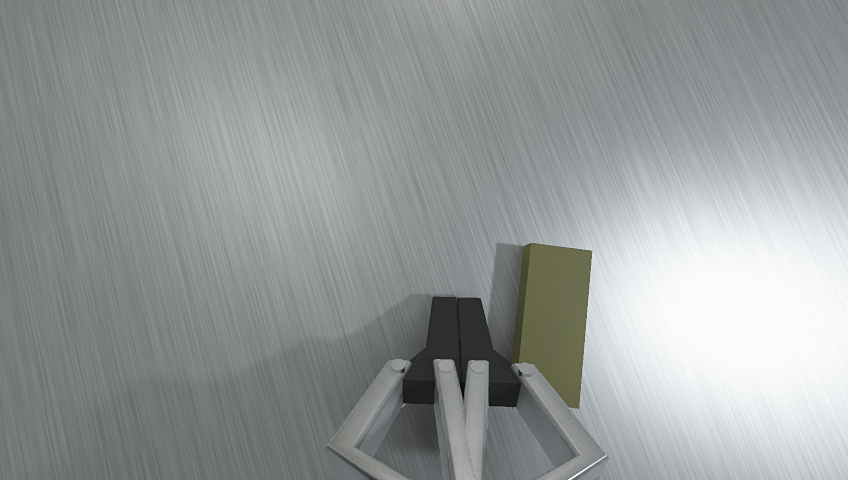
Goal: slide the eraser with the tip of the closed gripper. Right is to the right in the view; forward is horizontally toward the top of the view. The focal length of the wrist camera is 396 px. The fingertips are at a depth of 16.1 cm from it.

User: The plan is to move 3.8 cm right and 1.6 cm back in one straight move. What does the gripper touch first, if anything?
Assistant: The eraser

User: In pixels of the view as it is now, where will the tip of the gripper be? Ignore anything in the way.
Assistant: (551, 350)

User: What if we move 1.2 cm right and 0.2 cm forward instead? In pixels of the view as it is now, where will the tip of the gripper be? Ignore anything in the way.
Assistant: (484, 304)

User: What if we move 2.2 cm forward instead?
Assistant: (455, 254)
